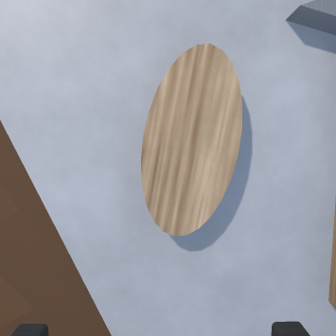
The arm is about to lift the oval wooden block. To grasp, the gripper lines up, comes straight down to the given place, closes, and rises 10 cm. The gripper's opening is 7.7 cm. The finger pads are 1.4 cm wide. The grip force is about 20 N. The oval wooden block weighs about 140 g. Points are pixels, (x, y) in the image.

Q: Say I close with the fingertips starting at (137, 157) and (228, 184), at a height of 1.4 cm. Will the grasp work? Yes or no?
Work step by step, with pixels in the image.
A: Way in: clear.
The fingers overlap it by 1.6 cm from their tips.
Width at the pads: 7.0 cm
Once gripped, the pads press on it about 5° from head-on.
Weight: about 140 g
Center of mass: (189, 145), 2.1 cm horizontally from the middle of where it's gripped
The pads can hold that.
Answer: Yes
